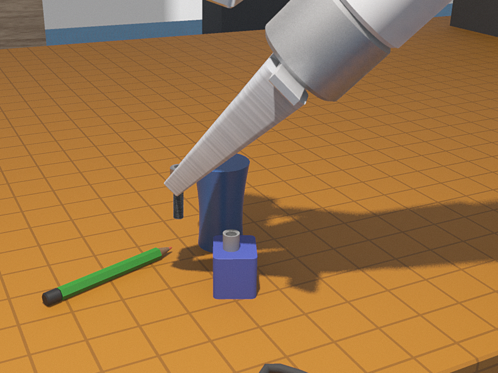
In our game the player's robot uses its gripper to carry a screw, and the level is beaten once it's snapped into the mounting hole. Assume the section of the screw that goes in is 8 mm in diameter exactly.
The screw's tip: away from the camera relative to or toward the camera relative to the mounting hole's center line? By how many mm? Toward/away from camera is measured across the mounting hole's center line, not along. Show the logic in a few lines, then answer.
Tip at [178, 217], mounting hole at [231, 233]
Gap along the axis ≈ 7.1 mm
Pushed straight in, it lands at [178, 225]
Its miss has a component of 7.7 px away from the camera
Scale that way ≈ 0.6 px/mm
Offset = 7.7 / 0.6 = 12.8 mm
=> 12.8 mm away
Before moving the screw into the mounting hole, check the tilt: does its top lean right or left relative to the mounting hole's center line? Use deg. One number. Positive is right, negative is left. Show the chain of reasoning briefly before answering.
Tip at [178, 217]
10 mm back along its center line: [178, 205]
If it were straight, that would be at [178, 205]
The difference has a component of 0.3 px right
At about 1.35 px/mm, that's 0.3 / 1.35 = 0.2 mm
Its top leans asin(0.2 / 10) = 1° that way, so its tip points left
=> 1
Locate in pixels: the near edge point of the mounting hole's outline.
[231, 235]
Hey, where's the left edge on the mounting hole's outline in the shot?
[225, 233]
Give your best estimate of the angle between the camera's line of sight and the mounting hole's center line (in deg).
63
